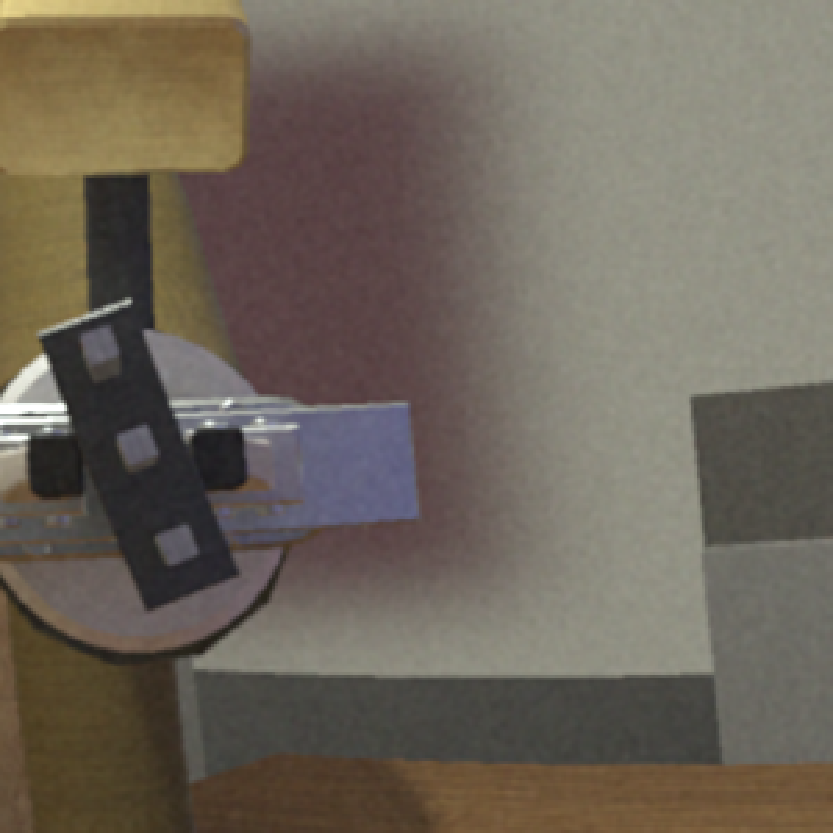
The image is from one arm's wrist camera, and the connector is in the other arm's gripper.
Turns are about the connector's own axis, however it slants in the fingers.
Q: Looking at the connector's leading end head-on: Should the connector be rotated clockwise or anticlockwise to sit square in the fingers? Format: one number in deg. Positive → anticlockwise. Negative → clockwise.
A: -18
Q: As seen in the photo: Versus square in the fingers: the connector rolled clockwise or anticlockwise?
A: Anticlockwise
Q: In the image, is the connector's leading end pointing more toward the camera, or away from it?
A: Toward
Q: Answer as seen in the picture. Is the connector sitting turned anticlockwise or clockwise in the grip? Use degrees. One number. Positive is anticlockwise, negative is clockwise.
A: 18
